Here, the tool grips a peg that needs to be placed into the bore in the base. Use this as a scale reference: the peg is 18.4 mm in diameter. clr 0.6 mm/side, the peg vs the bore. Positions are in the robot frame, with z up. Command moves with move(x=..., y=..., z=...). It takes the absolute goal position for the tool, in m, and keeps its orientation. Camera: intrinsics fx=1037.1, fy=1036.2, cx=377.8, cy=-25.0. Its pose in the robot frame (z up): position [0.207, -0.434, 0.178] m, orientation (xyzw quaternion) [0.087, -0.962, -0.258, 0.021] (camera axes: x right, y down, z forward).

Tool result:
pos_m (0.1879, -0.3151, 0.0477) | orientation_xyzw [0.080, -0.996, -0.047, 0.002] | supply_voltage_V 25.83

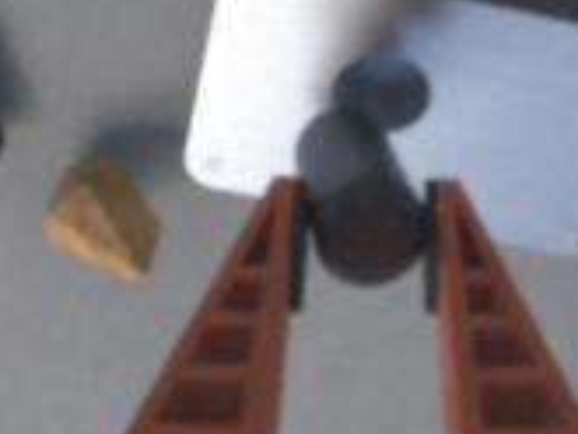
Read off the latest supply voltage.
25.83 V
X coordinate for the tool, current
0.1879 m
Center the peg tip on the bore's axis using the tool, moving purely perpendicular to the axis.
move(x=0.1816, y=-0.3249, z=0.0477)
